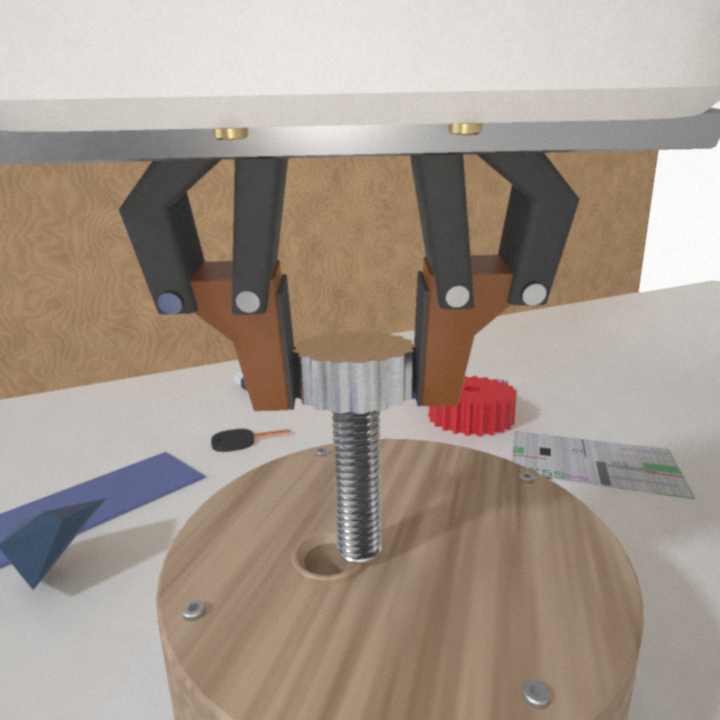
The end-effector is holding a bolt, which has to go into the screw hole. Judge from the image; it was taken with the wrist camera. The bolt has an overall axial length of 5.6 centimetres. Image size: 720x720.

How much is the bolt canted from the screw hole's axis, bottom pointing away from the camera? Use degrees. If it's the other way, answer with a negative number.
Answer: 0
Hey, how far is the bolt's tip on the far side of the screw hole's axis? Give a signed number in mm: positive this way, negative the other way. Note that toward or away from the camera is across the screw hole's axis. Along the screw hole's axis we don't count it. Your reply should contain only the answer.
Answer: 0.5
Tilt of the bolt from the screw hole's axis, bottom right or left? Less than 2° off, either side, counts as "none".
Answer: none
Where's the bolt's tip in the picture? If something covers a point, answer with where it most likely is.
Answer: (359, 549)
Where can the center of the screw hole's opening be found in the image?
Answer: (328, 552)
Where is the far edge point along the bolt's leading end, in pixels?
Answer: (358, 535)
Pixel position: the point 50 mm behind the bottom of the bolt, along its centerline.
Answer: (354, 370)
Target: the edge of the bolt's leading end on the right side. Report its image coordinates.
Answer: (380, 547)
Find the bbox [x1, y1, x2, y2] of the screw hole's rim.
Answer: [303, 537, 353, 569]
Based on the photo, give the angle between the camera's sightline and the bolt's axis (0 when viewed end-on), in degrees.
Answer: 52°
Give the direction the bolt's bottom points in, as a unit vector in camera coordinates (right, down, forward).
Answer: [0.02, 0.96, 0.28]
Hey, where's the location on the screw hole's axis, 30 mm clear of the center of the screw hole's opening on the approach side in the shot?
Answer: (323, 449)
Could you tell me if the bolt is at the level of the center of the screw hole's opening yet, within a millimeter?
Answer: Yes
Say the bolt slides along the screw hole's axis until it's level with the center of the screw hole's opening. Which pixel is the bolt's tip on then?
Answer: (359, 549)
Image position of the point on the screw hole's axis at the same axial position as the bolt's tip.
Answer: (328, 552)
